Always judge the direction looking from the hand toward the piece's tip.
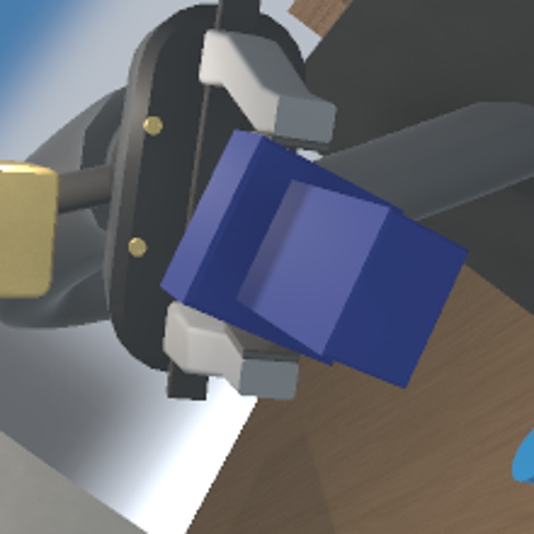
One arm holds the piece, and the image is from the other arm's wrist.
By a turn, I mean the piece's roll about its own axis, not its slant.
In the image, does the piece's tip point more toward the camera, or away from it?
toward

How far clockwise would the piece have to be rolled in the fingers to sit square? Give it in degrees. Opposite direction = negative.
19
